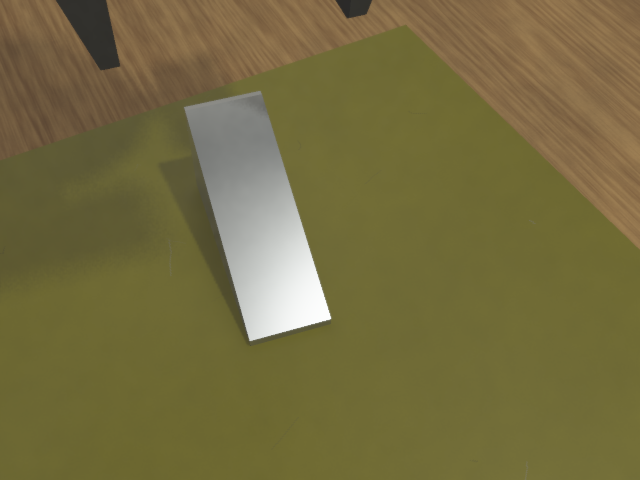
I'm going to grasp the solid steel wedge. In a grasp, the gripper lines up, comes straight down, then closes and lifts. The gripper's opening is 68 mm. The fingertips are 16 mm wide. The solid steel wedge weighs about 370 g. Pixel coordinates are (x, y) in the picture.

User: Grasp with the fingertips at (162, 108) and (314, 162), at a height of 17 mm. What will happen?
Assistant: It slips out as the fingers close.
